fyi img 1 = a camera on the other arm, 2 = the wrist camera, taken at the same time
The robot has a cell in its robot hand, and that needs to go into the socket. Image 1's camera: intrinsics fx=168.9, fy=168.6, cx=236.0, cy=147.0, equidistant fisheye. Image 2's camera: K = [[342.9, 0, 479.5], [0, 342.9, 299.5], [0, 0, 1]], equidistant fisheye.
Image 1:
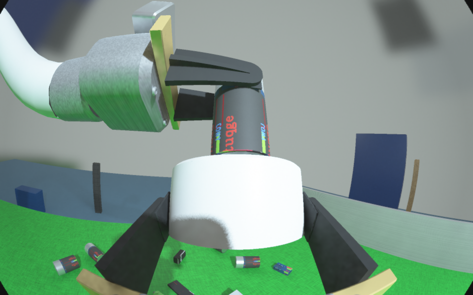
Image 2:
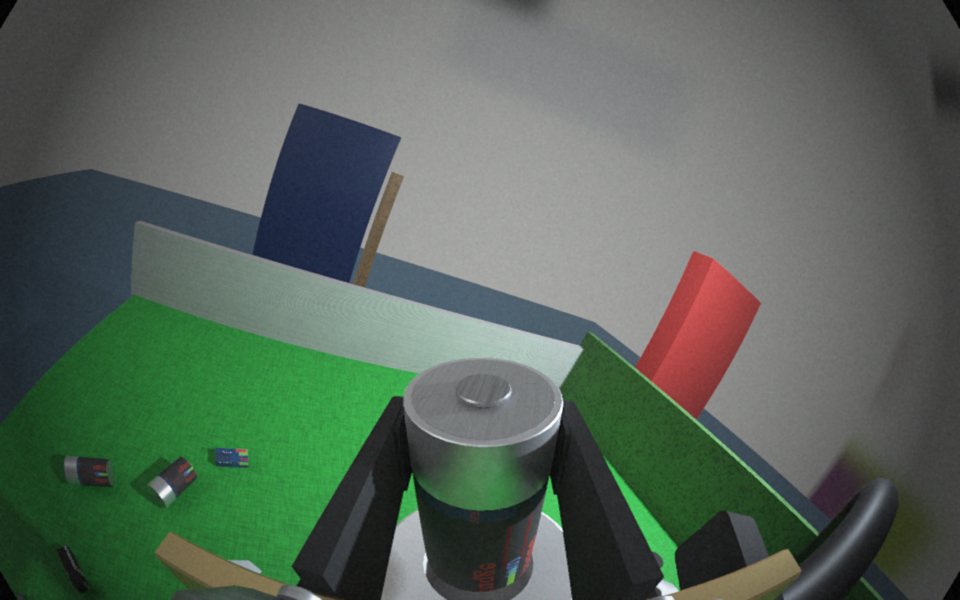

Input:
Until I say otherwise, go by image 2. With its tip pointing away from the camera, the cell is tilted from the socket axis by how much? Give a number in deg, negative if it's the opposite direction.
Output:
0
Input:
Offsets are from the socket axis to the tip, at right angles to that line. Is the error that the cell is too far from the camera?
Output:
Yes
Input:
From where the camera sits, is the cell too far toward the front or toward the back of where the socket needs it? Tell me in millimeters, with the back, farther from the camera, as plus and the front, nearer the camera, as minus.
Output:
+1.1 mm
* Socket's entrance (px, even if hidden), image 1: (238, 173)
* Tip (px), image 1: (240, 160)
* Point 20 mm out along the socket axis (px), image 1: (238, 139)
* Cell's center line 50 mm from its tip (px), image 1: (239, 89)
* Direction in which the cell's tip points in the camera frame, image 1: [0.00, 0.93, -0.36]
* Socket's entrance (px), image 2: (478, 561)
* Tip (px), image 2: (478, 548)
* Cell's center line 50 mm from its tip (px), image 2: (482, 433)
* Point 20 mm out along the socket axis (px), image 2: (479, 529)
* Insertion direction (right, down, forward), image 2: [-0.02, 0.95, 0.30]
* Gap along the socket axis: 7.3 mm
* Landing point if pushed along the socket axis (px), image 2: (478, 558)
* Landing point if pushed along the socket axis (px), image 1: (240, 173)
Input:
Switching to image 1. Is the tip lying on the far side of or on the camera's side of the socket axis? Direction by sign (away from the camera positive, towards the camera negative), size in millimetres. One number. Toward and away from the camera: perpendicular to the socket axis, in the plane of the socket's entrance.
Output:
0.3
